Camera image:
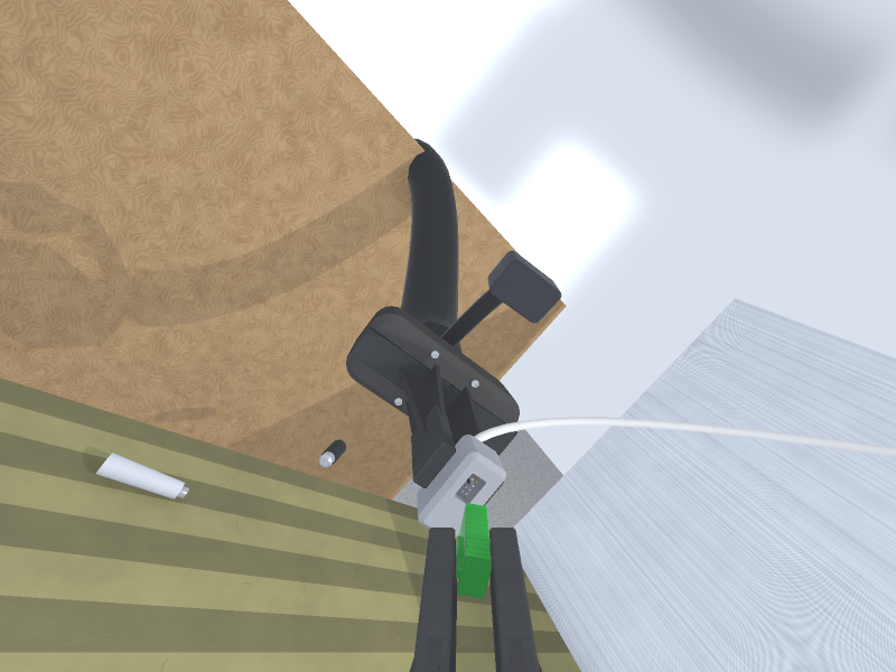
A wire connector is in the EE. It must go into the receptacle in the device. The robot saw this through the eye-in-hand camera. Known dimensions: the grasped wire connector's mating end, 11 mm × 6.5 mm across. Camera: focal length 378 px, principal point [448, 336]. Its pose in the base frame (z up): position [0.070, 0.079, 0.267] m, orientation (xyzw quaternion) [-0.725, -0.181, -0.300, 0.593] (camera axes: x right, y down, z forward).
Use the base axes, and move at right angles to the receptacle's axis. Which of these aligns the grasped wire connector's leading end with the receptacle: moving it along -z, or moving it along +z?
-z
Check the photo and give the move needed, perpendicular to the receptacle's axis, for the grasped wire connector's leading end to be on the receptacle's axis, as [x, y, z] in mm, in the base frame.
[7.5, -0.1, -3.2]
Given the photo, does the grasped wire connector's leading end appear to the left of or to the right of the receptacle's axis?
left
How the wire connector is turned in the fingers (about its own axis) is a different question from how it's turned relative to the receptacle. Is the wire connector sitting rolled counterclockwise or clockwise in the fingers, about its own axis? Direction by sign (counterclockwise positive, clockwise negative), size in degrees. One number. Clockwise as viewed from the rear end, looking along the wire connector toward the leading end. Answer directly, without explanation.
-12
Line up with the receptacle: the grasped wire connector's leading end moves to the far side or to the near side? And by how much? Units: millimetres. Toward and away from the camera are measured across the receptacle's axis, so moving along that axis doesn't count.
8.0 mm to the far side
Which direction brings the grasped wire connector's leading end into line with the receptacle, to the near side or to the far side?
far side
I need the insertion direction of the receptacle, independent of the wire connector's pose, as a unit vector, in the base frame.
[0.00, 1.00, -0.03]
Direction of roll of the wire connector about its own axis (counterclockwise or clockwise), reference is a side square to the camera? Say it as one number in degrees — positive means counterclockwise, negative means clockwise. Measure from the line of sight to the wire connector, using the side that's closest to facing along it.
-12
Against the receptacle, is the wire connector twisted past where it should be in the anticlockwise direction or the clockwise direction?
anticlockwise
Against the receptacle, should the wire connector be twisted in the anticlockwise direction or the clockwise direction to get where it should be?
clockwise
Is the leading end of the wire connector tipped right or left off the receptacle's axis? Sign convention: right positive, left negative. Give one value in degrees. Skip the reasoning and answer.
+10
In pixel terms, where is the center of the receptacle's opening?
[470, 489]
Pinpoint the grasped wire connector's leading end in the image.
[473, 519]
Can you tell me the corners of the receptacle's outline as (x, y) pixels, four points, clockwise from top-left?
[472, 472], [486, 482], [468, 505], [453, 496]
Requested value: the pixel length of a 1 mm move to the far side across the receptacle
2.4
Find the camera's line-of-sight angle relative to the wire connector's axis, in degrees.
41
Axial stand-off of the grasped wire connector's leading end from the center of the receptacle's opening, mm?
25.4 mm
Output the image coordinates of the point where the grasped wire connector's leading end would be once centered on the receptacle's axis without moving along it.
[484, 539]
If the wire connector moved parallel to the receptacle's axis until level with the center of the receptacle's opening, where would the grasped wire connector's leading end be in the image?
[460, 472]
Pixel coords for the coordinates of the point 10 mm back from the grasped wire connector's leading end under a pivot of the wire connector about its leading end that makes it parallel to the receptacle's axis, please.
[479, 543]
